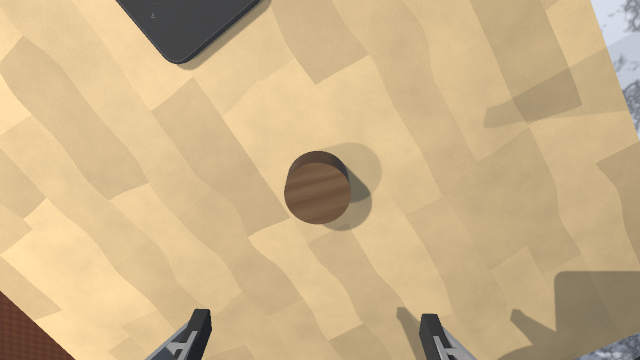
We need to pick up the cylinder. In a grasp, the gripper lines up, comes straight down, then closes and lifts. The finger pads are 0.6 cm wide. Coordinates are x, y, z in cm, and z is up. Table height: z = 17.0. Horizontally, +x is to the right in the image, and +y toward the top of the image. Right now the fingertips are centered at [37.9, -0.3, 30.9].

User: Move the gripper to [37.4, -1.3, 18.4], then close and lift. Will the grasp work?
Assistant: Yes

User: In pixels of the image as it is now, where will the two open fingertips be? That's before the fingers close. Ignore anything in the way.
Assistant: [257, 196] and [366, 198]
